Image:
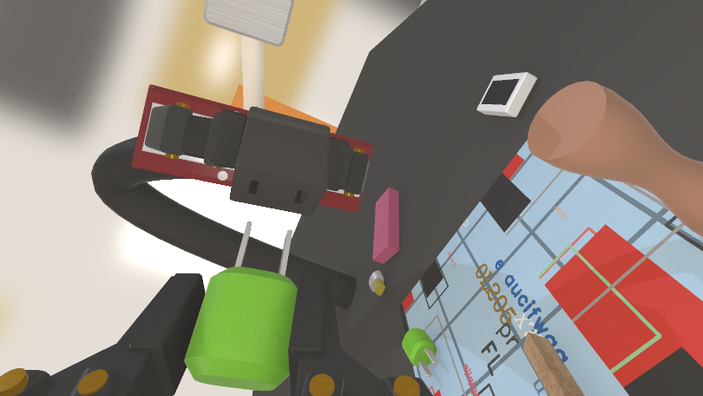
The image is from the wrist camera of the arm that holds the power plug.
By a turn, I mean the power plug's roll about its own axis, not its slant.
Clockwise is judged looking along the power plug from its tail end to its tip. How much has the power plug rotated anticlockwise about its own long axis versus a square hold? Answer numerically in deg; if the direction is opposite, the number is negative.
-15
